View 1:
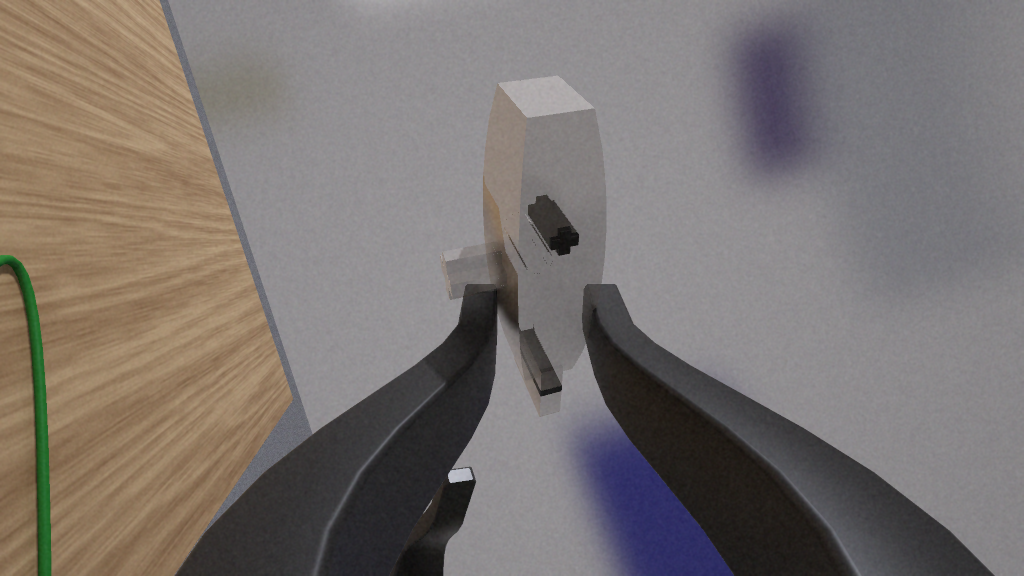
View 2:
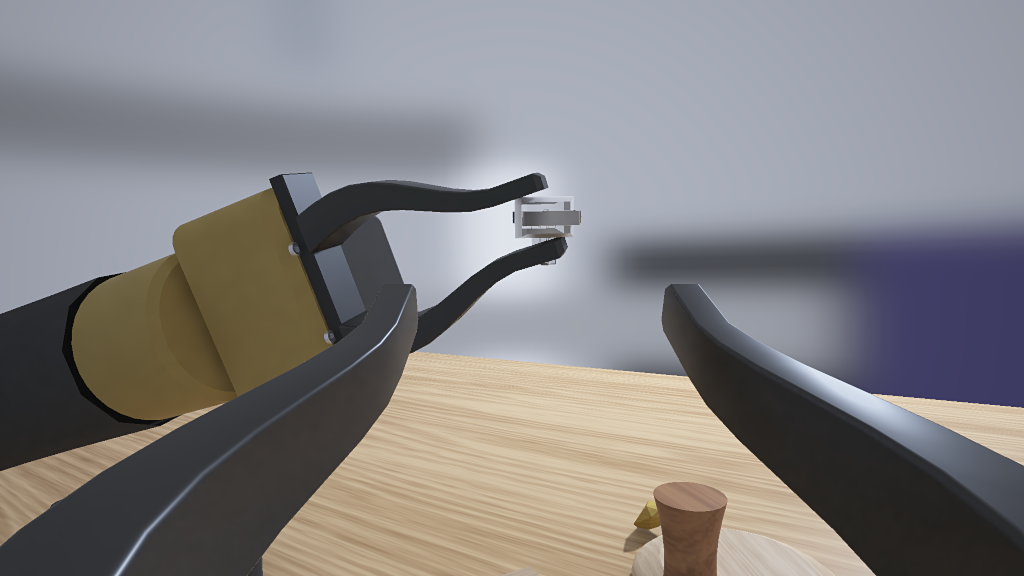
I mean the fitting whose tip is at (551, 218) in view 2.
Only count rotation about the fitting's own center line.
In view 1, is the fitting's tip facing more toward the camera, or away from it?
Away
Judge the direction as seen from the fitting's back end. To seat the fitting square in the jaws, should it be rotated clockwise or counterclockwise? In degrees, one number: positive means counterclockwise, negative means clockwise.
-18
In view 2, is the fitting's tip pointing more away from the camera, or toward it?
Toward
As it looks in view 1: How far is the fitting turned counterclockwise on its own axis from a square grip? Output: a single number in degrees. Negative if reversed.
18
